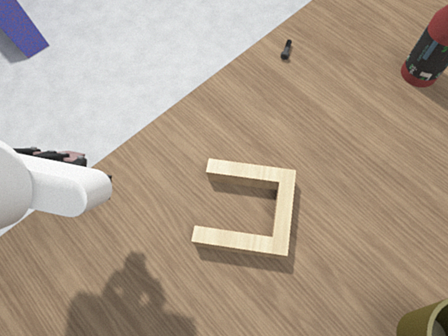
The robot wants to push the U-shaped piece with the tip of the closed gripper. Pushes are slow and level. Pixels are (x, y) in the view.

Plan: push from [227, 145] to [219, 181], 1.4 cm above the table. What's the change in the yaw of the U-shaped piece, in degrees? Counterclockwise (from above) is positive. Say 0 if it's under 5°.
20

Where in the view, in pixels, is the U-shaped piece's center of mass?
[254, 209]
